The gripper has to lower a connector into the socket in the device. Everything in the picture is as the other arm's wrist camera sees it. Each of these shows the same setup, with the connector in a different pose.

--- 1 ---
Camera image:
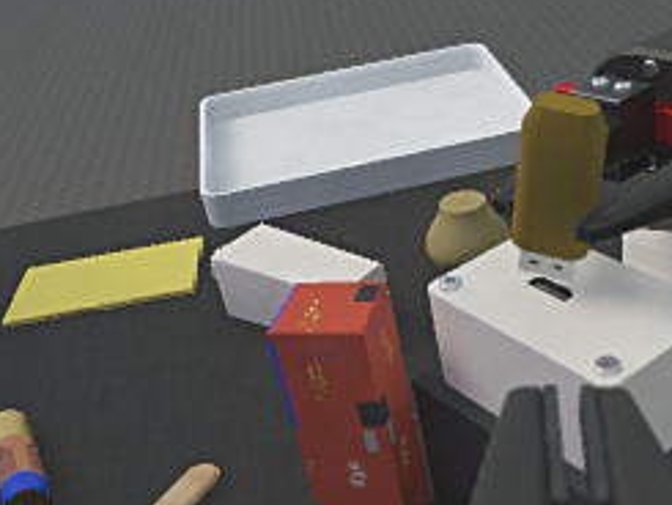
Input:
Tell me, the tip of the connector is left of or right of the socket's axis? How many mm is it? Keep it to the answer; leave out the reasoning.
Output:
Left, 1 mm

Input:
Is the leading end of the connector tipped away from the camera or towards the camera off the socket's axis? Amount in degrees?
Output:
Away, 11°

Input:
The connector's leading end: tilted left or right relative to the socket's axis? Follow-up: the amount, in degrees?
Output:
Left, 10°

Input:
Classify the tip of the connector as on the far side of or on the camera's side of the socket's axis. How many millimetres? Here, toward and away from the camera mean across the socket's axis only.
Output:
Camera's side, 1 mm

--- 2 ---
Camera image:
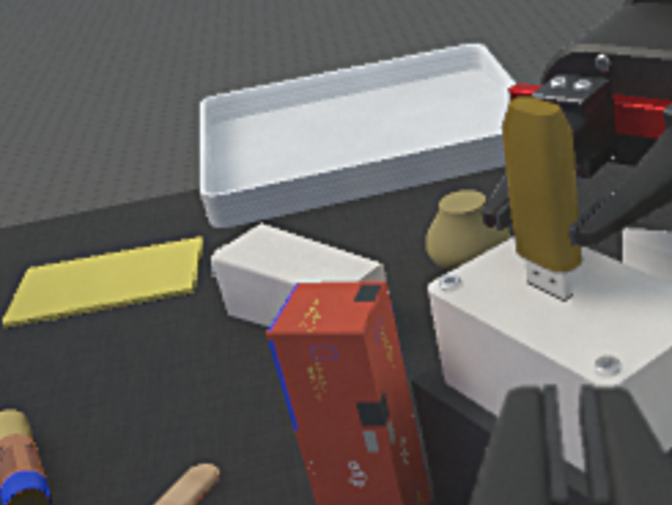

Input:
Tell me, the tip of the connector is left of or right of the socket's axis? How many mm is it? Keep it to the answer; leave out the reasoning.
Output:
0 mm

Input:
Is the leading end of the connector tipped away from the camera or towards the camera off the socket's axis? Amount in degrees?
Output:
0°

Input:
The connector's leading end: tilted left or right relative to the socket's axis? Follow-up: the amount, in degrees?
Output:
0°

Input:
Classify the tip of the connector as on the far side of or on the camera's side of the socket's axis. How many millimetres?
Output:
0 mm

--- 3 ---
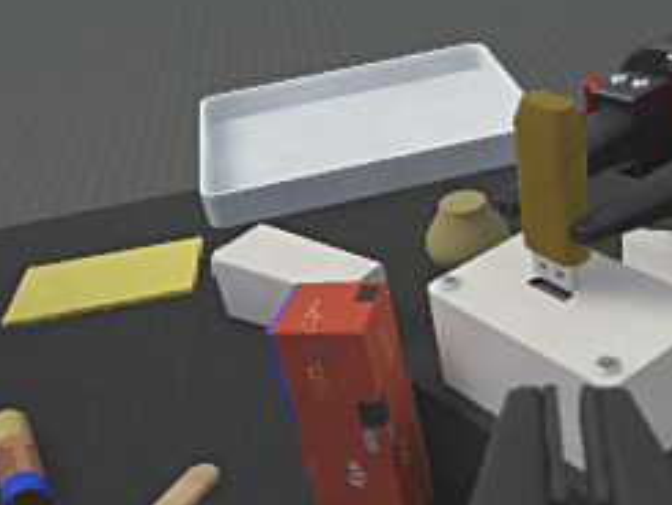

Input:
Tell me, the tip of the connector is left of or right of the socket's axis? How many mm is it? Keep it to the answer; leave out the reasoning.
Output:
Right, 2 mm

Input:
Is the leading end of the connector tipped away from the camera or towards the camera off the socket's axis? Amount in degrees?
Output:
Away, 2°

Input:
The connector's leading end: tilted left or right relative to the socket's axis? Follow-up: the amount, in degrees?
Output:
Left, 1°

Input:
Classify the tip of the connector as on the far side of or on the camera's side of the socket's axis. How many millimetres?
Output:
Far side, 1 mm

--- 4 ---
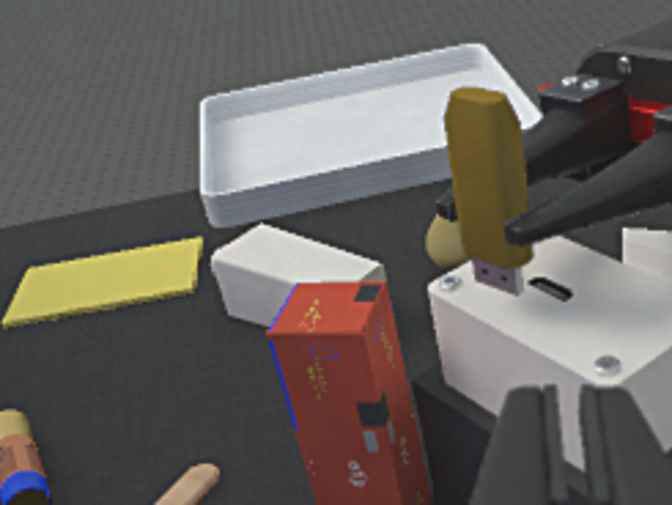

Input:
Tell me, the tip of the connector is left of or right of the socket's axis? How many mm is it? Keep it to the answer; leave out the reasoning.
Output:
Left, 12 mm

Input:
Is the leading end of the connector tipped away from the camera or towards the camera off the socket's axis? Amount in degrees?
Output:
0°

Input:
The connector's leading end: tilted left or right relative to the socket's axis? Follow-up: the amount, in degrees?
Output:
0°

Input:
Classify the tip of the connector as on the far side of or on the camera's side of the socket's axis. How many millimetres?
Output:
Camera's side, 9 mm

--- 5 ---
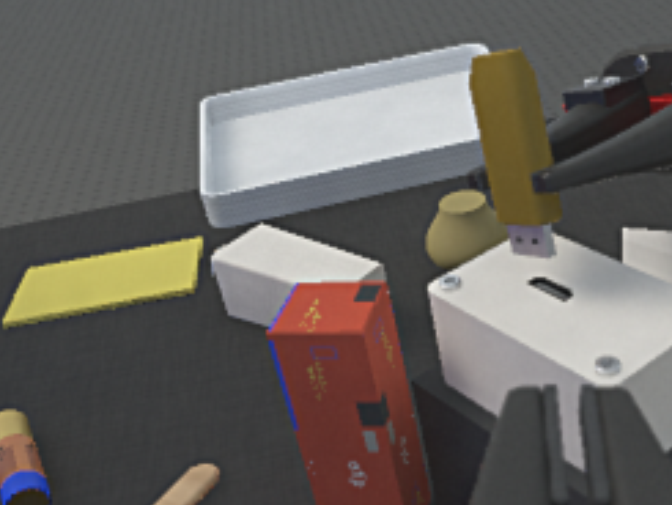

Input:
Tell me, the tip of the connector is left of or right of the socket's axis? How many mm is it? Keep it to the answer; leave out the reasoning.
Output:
Left, 3 mm

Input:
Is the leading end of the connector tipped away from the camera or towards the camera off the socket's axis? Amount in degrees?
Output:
Towards, 15°

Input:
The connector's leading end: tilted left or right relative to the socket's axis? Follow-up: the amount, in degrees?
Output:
Right, 5°

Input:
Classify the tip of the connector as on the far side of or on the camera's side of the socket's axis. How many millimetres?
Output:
Camera's side, 2 mm

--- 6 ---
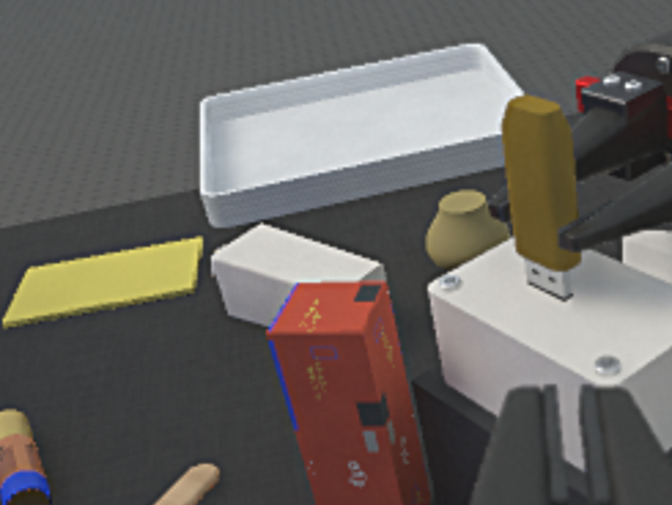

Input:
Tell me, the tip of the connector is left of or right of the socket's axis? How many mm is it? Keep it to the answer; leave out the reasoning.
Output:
0 mm

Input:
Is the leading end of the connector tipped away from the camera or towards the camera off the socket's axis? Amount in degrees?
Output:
0°

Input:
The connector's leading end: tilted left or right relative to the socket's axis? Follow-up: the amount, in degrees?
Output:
0°

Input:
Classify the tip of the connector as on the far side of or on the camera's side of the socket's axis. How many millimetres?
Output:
0 mm

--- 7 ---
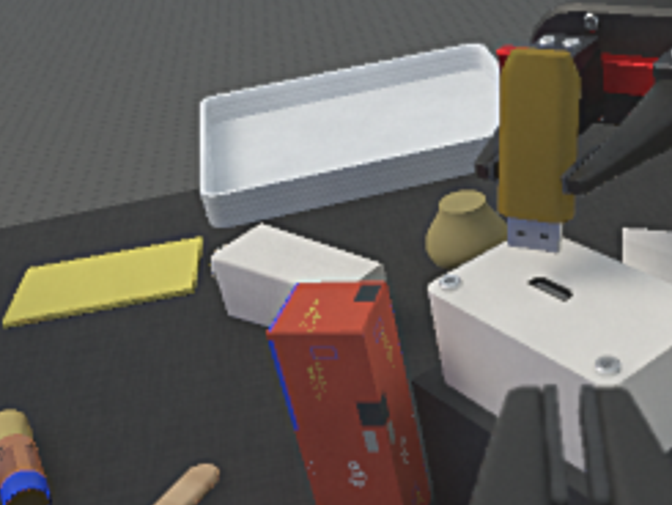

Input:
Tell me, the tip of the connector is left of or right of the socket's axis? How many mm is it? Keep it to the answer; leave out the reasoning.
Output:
Left, 3 mm

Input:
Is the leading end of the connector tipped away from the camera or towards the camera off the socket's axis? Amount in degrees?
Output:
Towards, 7°

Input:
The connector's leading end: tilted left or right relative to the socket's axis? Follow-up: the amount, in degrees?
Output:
Left, 7°

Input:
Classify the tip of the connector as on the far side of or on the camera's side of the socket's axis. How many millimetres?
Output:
Far side, 6 mm
